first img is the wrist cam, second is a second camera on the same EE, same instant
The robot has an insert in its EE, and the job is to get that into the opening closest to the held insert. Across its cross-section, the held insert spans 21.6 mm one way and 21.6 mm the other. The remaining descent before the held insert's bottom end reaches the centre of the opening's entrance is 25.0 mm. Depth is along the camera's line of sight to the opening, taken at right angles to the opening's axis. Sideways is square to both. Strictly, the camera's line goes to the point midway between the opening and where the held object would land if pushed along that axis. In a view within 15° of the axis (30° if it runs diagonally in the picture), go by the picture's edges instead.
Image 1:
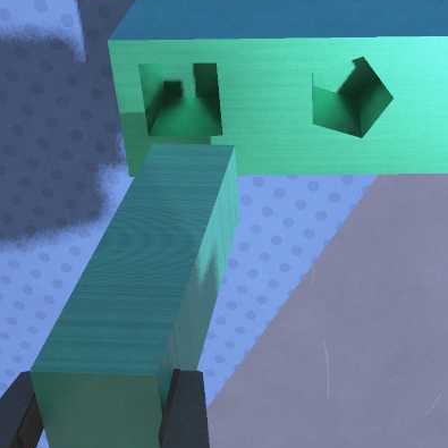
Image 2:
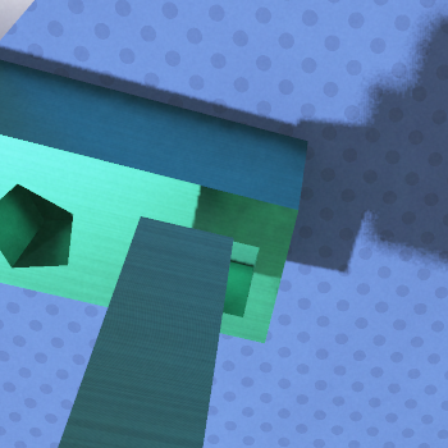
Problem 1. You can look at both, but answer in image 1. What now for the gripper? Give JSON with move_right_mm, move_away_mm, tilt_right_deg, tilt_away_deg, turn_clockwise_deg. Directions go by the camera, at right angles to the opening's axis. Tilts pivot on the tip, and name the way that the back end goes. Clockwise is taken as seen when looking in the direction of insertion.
{"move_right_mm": -11.0, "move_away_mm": -9.5, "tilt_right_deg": 3, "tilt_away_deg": -1, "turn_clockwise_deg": -1}

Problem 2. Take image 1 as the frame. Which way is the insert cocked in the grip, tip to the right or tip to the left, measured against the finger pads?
right
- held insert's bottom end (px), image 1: [197, 181]
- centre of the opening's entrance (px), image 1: [181, 100]
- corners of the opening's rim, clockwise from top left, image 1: [138, 63], [216, 62], [222, 135], [148, 136]
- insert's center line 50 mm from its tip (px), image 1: [155, 286]
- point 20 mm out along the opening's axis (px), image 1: [170, 128]
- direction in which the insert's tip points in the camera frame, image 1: [0.05, -0.55, 0.83]
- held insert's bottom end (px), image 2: [179, 267]
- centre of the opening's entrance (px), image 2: [211, 273]
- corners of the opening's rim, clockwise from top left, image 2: [177, 227], [259, 247], [243, 317], [164, 299]
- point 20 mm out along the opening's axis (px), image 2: [200, 310]
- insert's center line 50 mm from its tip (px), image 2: [150, 387]
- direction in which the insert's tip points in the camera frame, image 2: [-0.05, -0.56, 0.83]
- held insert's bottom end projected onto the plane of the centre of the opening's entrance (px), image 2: [195, 224]
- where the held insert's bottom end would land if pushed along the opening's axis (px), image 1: [208, 142]
